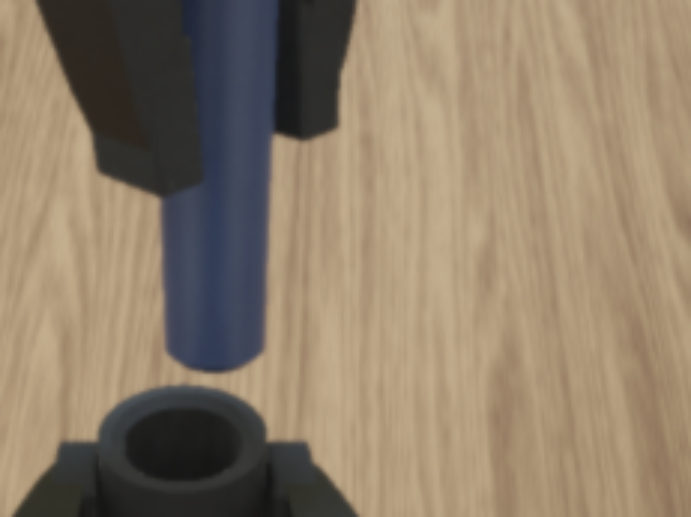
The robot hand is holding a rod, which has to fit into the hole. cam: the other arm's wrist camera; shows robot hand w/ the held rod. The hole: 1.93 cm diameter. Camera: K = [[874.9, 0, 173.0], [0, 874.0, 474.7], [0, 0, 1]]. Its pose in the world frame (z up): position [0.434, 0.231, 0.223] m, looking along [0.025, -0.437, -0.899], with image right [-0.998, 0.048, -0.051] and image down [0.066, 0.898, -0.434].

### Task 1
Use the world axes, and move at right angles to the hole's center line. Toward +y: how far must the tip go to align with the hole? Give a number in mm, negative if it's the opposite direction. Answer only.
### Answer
3.7
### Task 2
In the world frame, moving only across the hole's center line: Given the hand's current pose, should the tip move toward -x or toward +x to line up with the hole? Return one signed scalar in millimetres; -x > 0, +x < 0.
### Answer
-5.4
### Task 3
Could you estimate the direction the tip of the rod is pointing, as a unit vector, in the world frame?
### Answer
[0.04, 0.51, -0.86]
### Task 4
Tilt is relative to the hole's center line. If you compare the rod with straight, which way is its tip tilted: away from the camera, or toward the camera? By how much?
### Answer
Toward the camera, 7 degrees
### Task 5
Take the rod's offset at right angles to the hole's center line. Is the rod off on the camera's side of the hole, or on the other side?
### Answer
the other side
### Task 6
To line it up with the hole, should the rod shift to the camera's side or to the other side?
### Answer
the camera's side
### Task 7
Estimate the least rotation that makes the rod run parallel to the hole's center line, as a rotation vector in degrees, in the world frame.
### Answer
[-7, 0, 0]
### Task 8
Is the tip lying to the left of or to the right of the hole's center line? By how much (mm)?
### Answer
5.2 mm right
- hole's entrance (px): [182, 434]
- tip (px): [214, 356]
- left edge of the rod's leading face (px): [176, 356]
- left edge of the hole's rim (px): [122, 434]
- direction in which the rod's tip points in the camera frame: [0.02, 0.83, 0.55]
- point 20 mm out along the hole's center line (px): [179, 326]
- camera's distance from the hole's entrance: 14.0 cm
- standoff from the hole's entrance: 11.9 mm
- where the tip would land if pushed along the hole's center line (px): [214, 417]
